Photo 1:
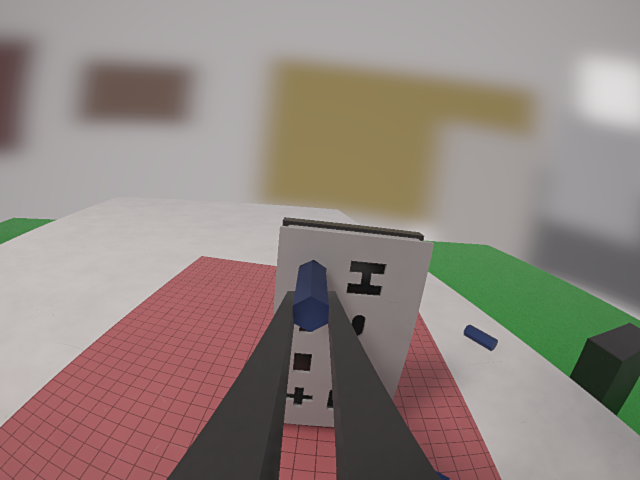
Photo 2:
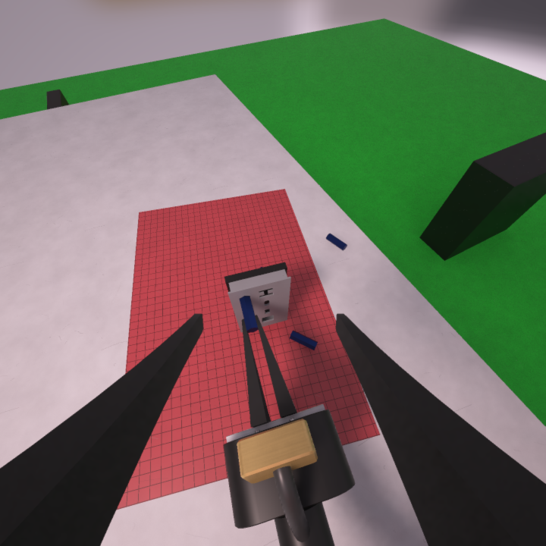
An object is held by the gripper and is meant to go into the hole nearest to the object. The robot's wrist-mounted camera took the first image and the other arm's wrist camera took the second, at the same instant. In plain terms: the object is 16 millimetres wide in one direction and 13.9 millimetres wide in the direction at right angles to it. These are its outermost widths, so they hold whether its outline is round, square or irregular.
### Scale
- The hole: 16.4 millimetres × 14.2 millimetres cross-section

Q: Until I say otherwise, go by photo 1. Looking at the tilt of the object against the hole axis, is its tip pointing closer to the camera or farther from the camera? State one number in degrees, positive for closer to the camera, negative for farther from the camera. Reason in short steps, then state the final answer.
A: If it were straight, the object would be seen about 21° from end-on
It's seen about 21° from end-on
Its back end leans 21 - 21 = 0°
Answer: 0
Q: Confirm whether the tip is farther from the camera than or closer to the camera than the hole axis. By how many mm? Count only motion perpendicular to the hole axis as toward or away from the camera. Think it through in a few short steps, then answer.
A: Photo 1: tip at [312, 274], hole at [312, 274]
Photo 2: tip at [245, 298], hole at [245, 298]
Let g be the gap along the axis, d the offset away from photo 1's camera, and s the offset to the right in photo 1
s ≈ 0.0 mm
In photo 1 it looks 0.1 mm out along the axis: 0.35 g + 0.94 d = 0.1
In photo 2 it looks 0.2 mm out along the axis: 0.88 g + 0.47 d - 0.03 s = 0.2
Solving: g = 0.2 mm, d = 0.0 mm
Answer: 0.0 mm
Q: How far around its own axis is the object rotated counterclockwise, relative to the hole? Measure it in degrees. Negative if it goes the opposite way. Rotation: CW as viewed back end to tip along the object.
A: 6
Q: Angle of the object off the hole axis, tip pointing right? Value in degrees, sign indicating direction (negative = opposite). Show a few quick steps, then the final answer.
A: Tip at [312, 274]
30 mm back along its center line: [311, 298]
If it were straight, that would be at [311, 299]
The difference has a component of 0.1 px left
At about 2.31 px/mm, that's 0.1 / 2.31 = 0.0 mm
Its back end leans asin(0.0 / 30) = 0° that way
Answer: 0
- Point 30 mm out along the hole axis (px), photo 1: [311, 298]
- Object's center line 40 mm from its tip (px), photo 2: [252, 326]
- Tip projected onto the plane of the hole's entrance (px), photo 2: [245, 298]
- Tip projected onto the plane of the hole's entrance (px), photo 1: [312, 274]
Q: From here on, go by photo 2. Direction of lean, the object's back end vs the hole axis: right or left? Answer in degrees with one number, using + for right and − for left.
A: 0
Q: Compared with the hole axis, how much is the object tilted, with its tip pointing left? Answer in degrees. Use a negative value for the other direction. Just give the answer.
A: 0
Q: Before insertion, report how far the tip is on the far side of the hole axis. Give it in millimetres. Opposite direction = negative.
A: 0.1
